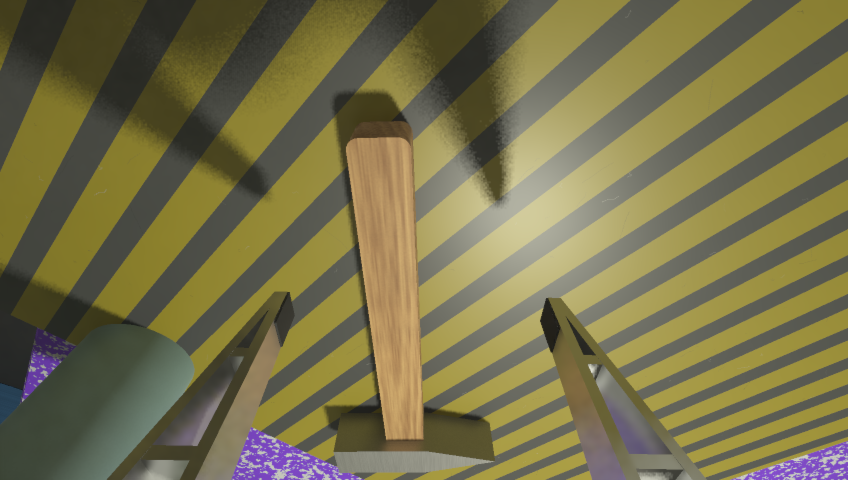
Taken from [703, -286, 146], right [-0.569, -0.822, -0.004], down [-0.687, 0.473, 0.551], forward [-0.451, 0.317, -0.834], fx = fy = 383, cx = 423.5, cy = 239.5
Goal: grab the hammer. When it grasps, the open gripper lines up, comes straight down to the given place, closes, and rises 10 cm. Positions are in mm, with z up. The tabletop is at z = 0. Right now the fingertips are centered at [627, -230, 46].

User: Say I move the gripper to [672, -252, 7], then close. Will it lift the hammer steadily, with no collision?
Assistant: No

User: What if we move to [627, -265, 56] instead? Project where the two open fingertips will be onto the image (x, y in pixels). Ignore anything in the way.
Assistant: [365, 277] and [657, 284]

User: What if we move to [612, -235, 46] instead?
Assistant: [331, 322] and [573, 327]

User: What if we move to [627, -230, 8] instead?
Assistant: [317, 244] and [521, 249]

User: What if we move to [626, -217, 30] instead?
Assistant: [281, 290] and [503, 295]

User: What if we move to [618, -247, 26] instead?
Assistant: [353, 264] and [579, 270]
